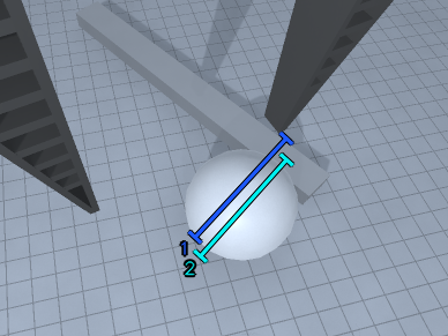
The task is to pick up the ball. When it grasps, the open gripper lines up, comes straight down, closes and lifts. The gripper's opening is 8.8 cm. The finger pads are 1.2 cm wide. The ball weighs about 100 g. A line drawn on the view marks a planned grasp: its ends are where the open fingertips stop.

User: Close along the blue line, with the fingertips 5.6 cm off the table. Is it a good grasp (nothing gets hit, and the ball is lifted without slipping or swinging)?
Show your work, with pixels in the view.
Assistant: Open fingertips: (195, 237) and (286, 138)
Way in: clear.
The fingers overlap it by 1.2 cm from their tips.
They meet a corner or a slope.
That's too steep for friction to hold.
Answer: No.
